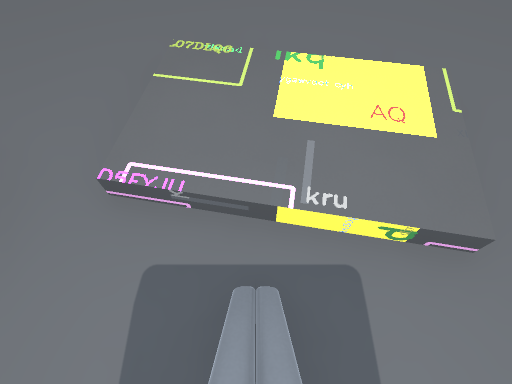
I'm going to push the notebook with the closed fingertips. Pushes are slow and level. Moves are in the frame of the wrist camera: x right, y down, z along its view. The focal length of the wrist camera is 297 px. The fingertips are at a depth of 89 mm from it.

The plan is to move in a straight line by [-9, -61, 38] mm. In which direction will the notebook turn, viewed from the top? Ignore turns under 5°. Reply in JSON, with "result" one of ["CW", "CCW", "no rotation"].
{"result": "CW"}

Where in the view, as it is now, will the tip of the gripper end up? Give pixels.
[235, 124]

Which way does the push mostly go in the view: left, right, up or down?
up

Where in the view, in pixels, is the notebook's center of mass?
[295, 126]

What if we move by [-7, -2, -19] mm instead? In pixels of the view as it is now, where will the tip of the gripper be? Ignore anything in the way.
[227, 316]

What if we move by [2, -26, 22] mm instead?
[260, 207]
